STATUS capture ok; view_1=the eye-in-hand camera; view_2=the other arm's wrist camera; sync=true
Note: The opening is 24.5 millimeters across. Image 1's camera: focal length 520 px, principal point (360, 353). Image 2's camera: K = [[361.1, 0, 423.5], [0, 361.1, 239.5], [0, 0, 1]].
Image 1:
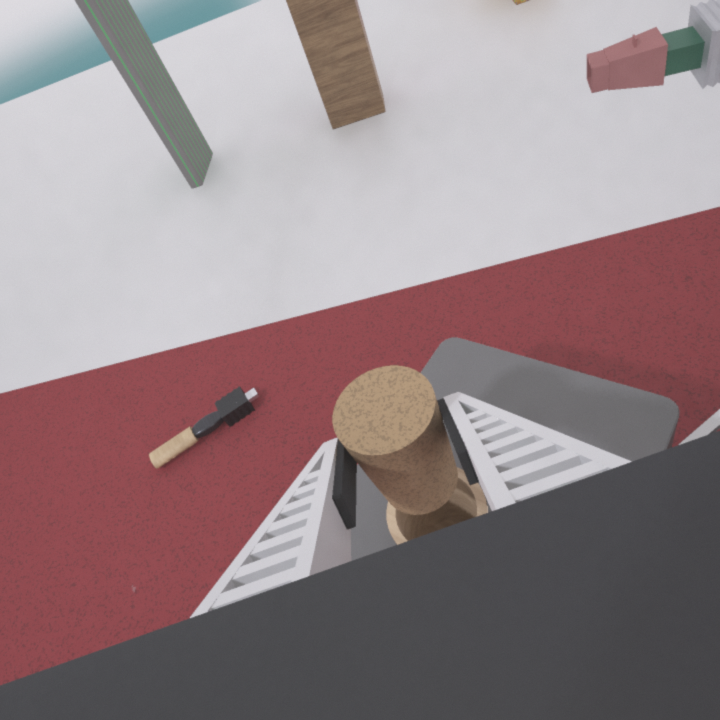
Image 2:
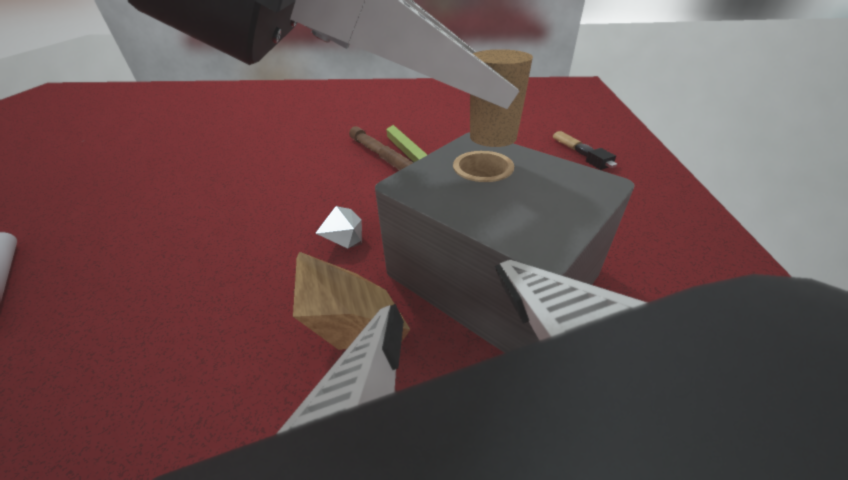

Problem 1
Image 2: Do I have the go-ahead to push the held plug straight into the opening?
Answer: Not yet. Shift the held plug 3.5 mm left and 1.7 mm to the near side. Then guide it straight in.
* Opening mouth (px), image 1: (435, 509)
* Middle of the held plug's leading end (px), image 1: (419, 477)
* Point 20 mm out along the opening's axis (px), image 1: (420, 478)
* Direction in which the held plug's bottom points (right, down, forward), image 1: [0.32, 0.64, 0.70]
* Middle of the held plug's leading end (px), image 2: (493, 137)
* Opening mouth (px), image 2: (483, 164)
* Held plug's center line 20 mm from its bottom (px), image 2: (497, 94)
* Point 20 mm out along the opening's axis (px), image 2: (486, 125)
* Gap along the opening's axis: 13.9 mm
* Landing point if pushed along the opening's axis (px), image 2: (490, 163)
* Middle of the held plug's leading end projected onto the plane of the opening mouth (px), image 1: (429, 499)
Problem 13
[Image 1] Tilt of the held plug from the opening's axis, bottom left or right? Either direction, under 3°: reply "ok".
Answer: ok
